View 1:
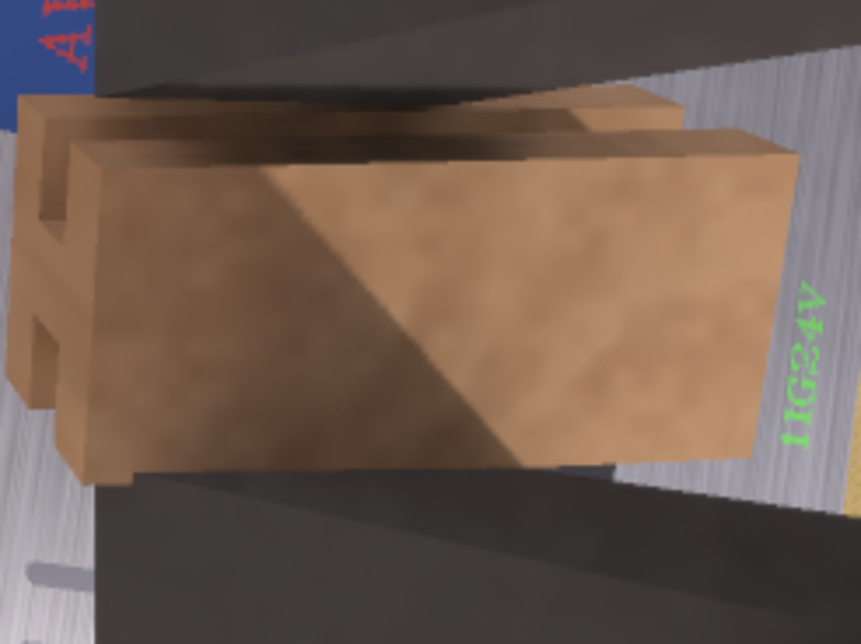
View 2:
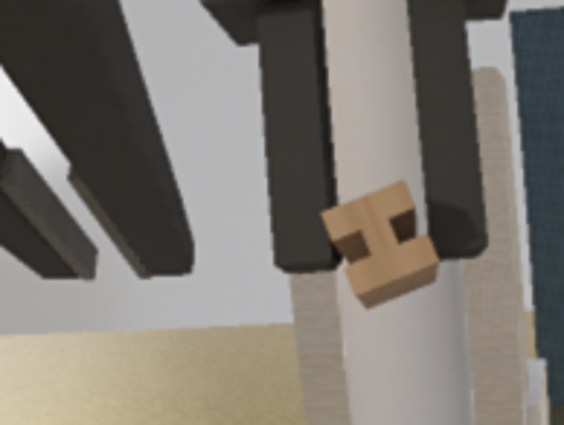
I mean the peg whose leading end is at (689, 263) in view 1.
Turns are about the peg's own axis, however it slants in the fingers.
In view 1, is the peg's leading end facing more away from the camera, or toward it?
Away
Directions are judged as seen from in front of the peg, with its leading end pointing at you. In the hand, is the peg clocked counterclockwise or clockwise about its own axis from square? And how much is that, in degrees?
Counterclockwise, 17.4°
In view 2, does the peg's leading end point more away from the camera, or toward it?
Toward
